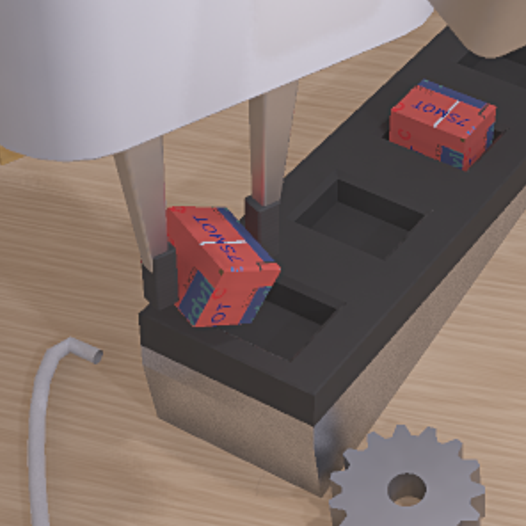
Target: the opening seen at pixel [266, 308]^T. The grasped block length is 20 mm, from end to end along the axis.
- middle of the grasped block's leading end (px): (194, 294)
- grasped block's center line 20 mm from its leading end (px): (225, 237)
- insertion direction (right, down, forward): [-0.06, 0.72, 0.69]
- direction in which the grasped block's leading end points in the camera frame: [-0.47, 0.76, 0.45]
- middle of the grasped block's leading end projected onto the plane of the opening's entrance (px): (196, 329)
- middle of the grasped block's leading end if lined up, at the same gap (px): (266, 273)
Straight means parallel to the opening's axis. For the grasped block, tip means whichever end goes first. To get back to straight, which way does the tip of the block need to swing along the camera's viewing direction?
Away from the camera
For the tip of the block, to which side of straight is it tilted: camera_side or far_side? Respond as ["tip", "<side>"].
["tip", "camera_side"]
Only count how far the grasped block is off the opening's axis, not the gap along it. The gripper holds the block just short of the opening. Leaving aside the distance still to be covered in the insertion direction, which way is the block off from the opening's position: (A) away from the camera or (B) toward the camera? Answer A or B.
B
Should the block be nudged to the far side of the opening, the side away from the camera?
Yes
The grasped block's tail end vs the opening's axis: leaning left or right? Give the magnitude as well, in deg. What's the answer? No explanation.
right, 26°
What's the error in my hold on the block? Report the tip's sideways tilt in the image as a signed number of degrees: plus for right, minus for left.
-26°
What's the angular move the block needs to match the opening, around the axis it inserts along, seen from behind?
20 degrees counterclockwise
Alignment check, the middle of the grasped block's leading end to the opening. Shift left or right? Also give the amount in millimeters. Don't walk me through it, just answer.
right, 19.8 mm
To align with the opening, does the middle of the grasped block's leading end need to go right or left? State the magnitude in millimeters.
right, 19.8 mm
